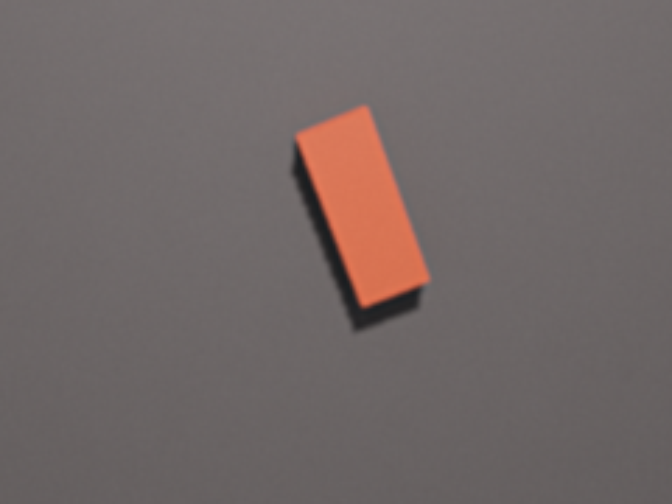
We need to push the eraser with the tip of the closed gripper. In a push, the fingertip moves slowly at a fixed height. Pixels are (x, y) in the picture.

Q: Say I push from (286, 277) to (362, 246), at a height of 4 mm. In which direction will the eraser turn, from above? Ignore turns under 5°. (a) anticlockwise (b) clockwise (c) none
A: a
